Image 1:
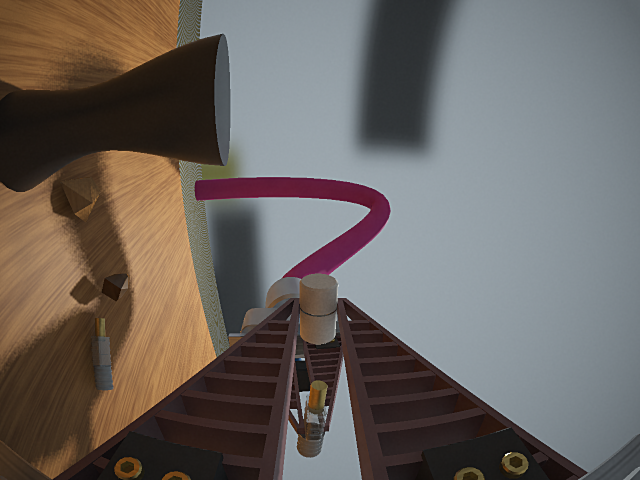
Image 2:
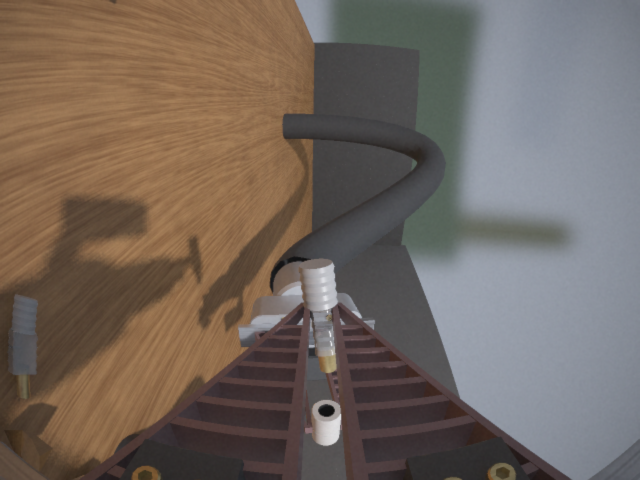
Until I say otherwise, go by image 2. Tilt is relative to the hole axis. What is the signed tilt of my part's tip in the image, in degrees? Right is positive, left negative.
7°
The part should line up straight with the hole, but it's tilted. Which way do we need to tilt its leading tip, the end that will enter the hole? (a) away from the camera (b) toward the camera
a
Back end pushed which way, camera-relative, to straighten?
Toward the camera.
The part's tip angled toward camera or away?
toward
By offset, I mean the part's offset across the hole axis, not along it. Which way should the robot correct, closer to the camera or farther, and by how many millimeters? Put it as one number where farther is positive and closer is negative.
-5 mm
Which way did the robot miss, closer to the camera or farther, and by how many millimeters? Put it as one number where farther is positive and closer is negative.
+5 mm
